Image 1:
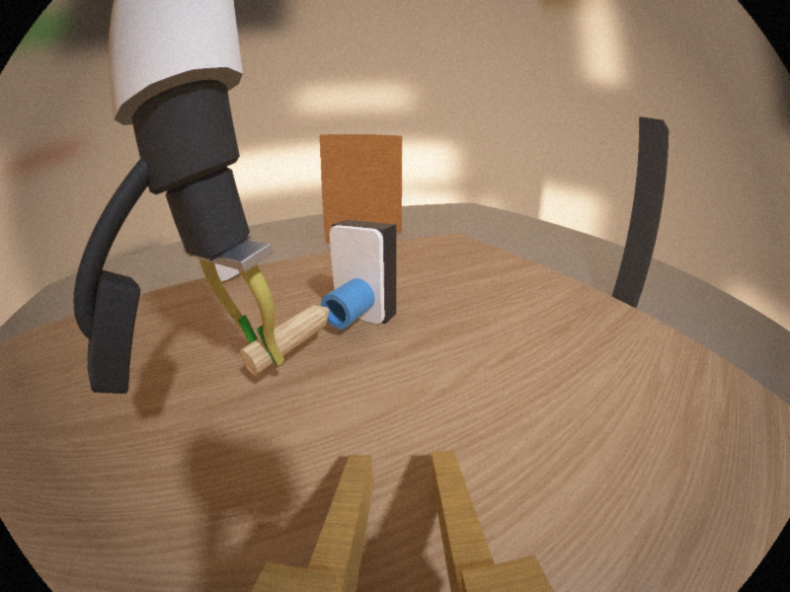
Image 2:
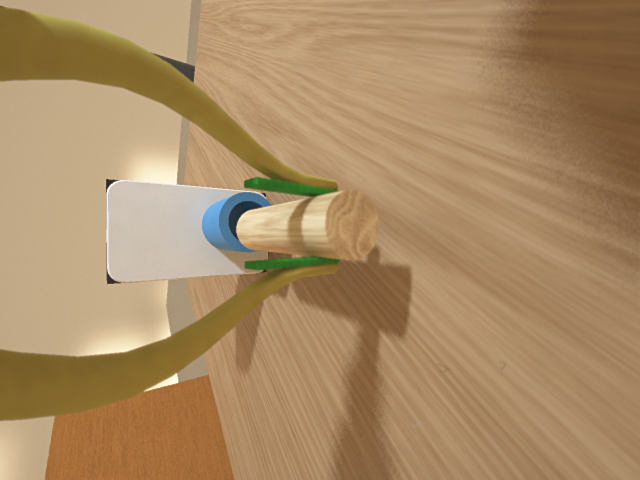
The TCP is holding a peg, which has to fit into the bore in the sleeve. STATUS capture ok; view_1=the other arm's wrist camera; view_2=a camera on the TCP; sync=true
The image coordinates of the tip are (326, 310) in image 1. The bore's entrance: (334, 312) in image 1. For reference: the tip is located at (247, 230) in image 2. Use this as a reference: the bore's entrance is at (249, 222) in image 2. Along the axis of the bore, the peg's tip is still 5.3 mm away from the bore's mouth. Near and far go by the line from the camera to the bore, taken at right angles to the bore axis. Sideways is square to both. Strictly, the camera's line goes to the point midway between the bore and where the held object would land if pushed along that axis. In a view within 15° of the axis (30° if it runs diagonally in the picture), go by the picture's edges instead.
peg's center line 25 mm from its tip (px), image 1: (308, 322)
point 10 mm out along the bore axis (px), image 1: (328, 316)
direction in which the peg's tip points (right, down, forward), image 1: [0.48, -0.39, 0.78]
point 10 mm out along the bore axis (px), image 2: (256, 221)
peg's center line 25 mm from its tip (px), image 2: (265, 229)
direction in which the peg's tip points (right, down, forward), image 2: [-0.56, -0.01, 0.83]
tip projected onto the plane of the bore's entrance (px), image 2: (244, 230)
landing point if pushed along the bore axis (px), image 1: (330, 307)
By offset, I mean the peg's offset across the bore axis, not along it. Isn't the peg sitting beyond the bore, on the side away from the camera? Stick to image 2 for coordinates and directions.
No
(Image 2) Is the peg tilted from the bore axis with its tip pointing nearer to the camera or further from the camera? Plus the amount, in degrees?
0 degrees
